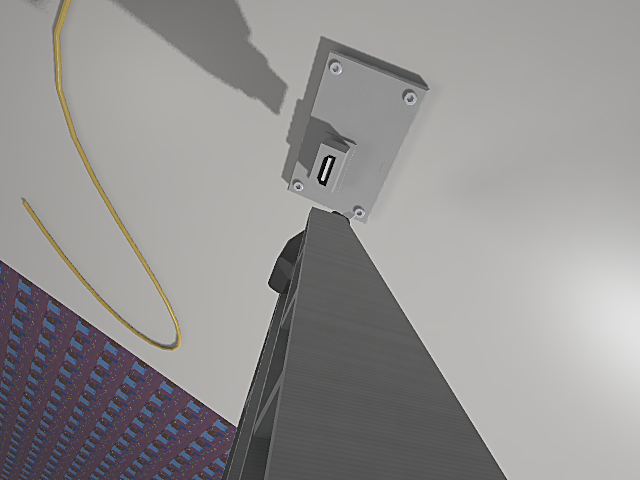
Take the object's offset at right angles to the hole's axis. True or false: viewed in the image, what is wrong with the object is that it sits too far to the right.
True
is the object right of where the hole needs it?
yes
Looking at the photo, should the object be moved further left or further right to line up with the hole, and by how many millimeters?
Further left, 15 mm
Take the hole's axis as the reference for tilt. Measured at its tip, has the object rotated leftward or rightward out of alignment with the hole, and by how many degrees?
Rightward, 12°
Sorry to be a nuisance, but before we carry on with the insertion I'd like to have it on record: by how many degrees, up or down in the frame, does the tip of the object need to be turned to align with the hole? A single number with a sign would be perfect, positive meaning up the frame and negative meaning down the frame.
+6°
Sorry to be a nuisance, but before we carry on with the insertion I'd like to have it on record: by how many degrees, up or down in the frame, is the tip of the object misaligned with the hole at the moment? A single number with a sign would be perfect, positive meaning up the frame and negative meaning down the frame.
-6°
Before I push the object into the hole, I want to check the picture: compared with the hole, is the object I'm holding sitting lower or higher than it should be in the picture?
lower
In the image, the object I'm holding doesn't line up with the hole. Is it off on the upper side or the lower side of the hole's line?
lower
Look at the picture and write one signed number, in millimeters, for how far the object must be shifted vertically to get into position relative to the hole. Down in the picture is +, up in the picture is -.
-12 mm
